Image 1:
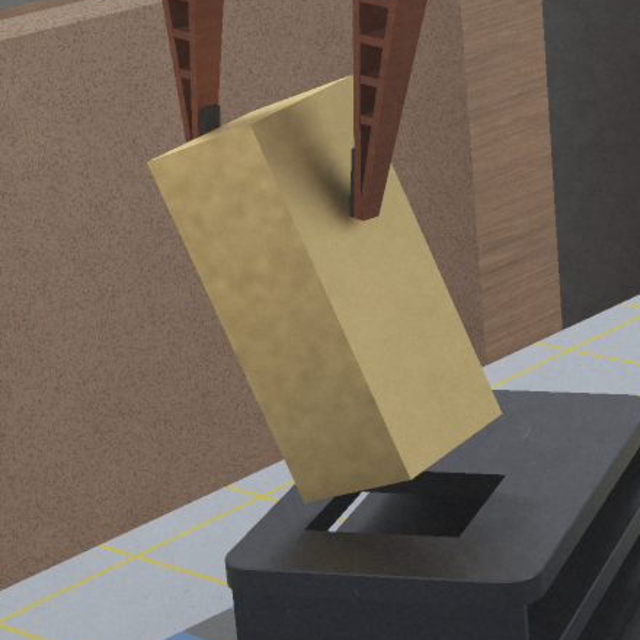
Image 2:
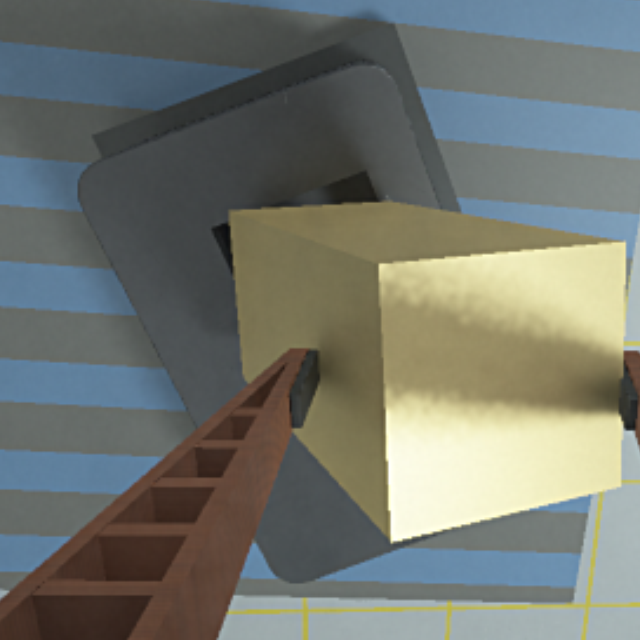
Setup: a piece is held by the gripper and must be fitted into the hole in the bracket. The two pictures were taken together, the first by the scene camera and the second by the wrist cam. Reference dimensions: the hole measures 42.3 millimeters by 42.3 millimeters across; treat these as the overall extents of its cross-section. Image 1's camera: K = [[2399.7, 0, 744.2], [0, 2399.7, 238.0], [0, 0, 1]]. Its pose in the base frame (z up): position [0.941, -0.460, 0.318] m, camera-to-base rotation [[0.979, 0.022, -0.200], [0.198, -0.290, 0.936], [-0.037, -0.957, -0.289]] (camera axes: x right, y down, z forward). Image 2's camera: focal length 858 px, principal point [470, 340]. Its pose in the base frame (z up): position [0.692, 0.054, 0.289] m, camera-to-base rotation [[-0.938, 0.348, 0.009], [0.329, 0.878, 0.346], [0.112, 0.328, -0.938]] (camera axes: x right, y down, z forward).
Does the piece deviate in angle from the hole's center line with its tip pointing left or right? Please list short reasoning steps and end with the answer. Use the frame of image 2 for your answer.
Tip at [318, 287]
50 mm back along its center line: [391, 325]
If it were straight, that would be at [304, 357]
The difference has a component of 80.0 px right
At about 5.14 px/mm, that's 80.0 / 5.14 = 15.6 mm
Its tail end leans asin(15.6 / 50) = 18° that way, so its tip points left
So: left
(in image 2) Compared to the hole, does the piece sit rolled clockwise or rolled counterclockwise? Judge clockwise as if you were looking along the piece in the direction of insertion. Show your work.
Across its tip, its midline runs from [312, 205] to [323, 365]
Matched to the hole, that would run from [285, 212] to [348, 357]
So it's rolled about 20° clockwise
So: clockwise
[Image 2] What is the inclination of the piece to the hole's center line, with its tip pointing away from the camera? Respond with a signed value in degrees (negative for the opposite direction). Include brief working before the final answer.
Tip at [318, 287]
50 mm back along its center line: [391, 325]
If it were straight, that would be at [304, 357]
The difference has a component of 42.3 px towards the camera
At about 4.82 px/mm, that's 42.3 / 4.82 = 8.8 mm
Its tail end leans asin(8.8 / 50) = 10° that way, so its tip points away from the camera
So: 10
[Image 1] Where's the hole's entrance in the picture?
[407, 501]
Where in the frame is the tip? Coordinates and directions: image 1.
[404, 458]
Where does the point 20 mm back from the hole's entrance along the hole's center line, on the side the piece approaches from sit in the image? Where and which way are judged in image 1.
[401, 432]
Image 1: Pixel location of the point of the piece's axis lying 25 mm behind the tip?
[365, 373]
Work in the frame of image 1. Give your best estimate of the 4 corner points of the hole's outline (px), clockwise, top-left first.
[360, 468], [506, 474], [458, 537], [303, 530]
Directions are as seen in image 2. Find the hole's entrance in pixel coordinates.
[320, 274]
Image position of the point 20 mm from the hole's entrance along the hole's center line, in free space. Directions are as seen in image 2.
[316, 295]
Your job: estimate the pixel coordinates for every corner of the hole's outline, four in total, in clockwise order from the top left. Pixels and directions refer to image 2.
[210, 228], [366, 170], [424, 318], [278, 372]
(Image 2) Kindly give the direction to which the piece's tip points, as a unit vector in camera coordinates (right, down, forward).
[-0.45, -0.20, 0.87]
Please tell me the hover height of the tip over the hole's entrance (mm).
12.6
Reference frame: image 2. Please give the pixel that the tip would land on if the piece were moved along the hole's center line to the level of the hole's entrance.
[320, 274]
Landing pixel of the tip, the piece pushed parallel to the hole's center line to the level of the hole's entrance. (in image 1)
[407, 501]
